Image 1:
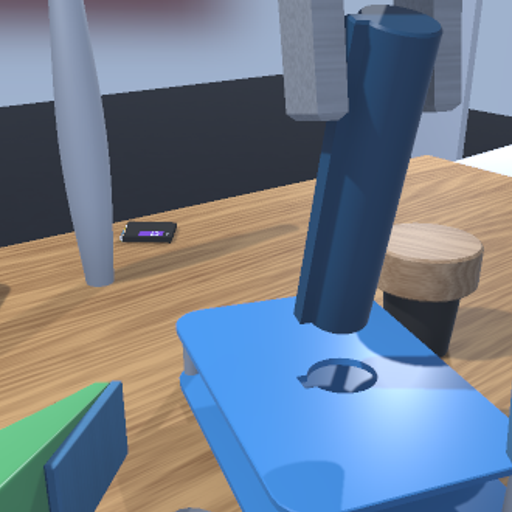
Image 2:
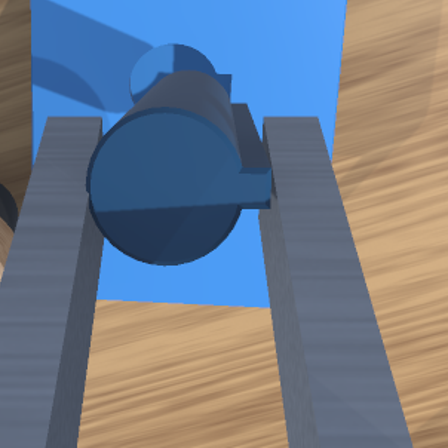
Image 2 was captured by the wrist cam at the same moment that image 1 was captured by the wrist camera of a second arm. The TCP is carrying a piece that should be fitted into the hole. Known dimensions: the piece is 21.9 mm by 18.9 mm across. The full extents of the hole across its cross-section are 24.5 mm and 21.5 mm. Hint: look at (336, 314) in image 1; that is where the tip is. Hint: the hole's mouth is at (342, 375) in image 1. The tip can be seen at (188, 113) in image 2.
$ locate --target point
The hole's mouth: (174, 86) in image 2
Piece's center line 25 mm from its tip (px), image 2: (183, 128)
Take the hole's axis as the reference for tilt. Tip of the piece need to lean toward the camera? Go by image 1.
Yes
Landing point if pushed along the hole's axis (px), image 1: (332, 378)
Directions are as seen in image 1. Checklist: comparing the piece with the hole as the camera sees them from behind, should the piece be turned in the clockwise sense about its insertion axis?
Yes
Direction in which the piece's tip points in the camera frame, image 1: [-0.16, 0.73, 0.66]
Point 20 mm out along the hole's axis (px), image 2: (171, 115)
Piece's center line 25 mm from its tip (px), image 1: (352, 240)
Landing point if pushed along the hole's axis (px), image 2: (189, 83)
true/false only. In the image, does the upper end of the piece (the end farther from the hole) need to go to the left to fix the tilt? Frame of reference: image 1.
true
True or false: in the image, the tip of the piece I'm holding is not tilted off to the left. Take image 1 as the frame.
False
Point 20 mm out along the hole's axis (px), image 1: (345, 315)
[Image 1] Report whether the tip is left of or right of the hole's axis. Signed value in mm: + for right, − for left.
-2.9
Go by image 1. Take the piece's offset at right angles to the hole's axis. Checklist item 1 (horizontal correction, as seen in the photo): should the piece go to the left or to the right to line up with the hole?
Right
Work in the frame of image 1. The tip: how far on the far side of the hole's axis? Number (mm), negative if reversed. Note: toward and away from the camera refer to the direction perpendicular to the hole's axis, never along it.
-2.6
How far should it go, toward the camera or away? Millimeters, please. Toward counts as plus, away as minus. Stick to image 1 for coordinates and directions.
-2.6 mm
